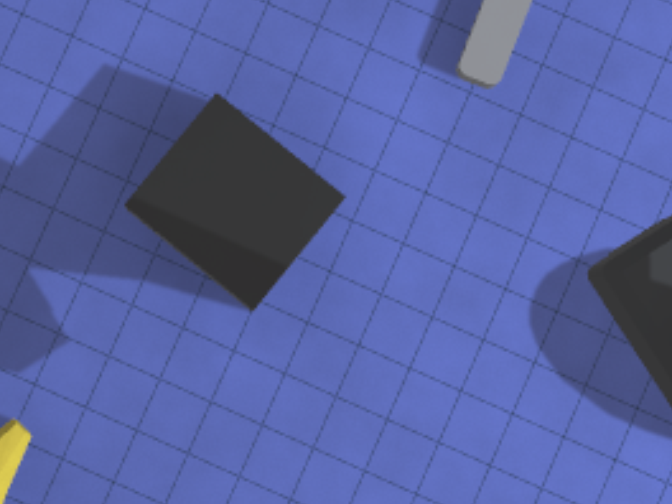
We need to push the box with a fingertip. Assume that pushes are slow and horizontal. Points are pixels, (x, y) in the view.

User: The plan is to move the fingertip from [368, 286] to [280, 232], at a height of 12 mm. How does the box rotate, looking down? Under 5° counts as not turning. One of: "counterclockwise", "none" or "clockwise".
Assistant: none
